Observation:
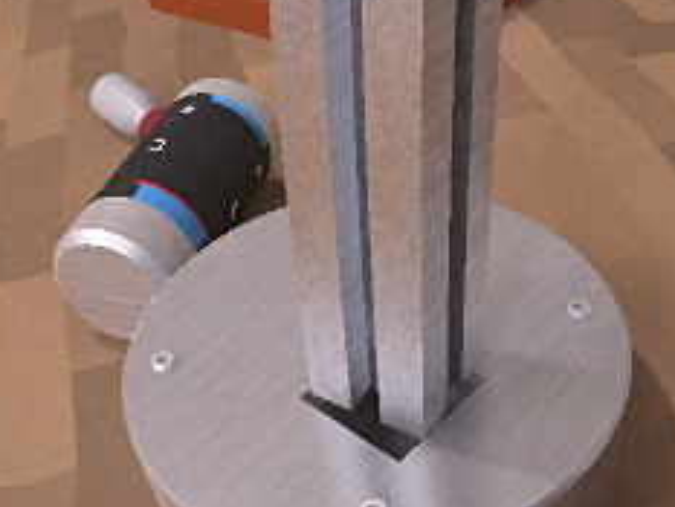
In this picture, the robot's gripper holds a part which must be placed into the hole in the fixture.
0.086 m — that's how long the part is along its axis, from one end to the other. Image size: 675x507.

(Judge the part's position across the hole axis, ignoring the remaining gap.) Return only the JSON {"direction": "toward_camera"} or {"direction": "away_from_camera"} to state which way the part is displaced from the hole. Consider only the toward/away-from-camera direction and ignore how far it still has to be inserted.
{"direction": "away_from_camera"}
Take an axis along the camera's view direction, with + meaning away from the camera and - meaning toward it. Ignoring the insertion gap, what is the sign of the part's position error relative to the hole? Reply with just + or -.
+
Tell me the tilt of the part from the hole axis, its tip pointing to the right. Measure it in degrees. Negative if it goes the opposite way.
-2
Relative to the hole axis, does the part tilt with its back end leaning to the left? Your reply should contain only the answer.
no
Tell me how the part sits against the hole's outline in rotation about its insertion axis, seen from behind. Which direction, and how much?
Counterclockwise, 11 degrees
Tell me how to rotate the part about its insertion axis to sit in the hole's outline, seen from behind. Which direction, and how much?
Clockwise, 11 degrees
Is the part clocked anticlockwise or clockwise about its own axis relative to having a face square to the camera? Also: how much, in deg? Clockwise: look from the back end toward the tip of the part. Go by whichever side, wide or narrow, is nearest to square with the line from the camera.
clockwise, 31°
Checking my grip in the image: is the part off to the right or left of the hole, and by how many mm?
Right, 1.1 mm
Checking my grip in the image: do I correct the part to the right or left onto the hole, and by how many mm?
Left, 1.1 mm
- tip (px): (398, 374)
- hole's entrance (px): (392, 388)
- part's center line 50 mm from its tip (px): (390, 94)
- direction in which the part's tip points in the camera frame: [-0.07, 0.73, 0.68]
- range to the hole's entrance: 14.6 cm
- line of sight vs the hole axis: 42°
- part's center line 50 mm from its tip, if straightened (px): (374, 97)
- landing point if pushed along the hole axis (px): (398, 379)
